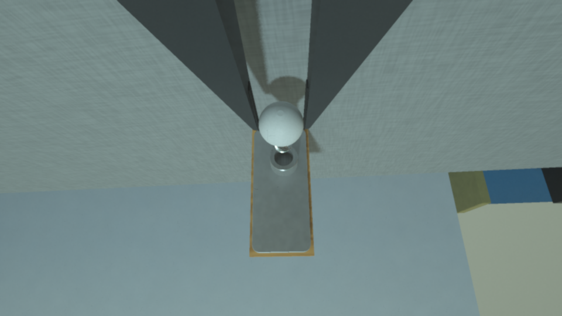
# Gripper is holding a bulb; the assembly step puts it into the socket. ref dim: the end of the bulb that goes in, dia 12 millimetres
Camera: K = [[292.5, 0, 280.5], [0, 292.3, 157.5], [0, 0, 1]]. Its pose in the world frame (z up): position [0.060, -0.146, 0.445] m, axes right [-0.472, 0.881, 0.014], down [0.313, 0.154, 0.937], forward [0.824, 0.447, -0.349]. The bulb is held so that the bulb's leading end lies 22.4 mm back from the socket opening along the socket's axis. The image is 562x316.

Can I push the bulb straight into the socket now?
Yes. It's lined up and straight, so guide it straight in.
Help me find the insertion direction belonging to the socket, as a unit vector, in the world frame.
[0.86, 0.50, 0.00]
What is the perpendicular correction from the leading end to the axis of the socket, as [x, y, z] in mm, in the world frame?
[0.0, 0.0, 0.0]
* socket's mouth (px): x=283, y=156
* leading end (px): x=282, y=143
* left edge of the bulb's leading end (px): x=273, y=144
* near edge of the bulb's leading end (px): x=283, y=152
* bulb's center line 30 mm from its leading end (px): x=280, y=120
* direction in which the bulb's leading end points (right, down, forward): [0.03, 0.35, 0.94]
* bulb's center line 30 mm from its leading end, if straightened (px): x=280, y=120
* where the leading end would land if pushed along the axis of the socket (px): x=283, y=156
